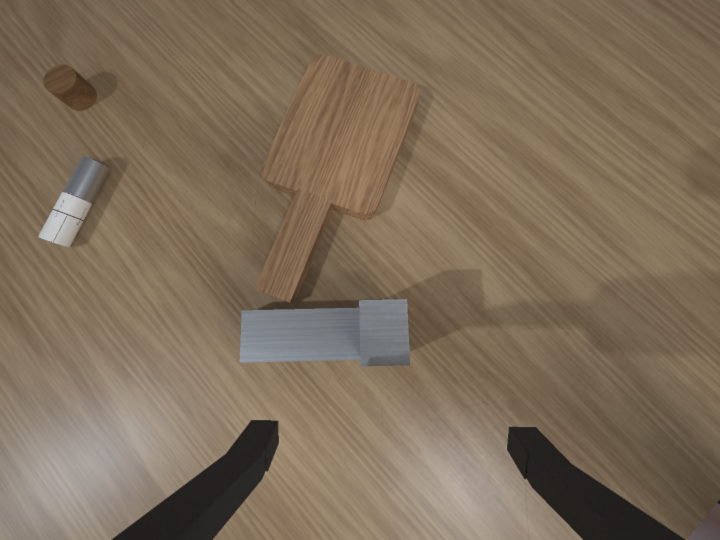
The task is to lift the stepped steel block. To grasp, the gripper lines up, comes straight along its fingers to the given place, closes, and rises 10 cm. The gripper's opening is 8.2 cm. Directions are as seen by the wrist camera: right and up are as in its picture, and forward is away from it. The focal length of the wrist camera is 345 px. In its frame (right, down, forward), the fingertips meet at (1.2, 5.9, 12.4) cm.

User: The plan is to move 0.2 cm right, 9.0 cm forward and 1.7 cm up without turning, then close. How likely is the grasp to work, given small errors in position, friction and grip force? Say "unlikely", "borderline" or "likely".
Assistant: likely
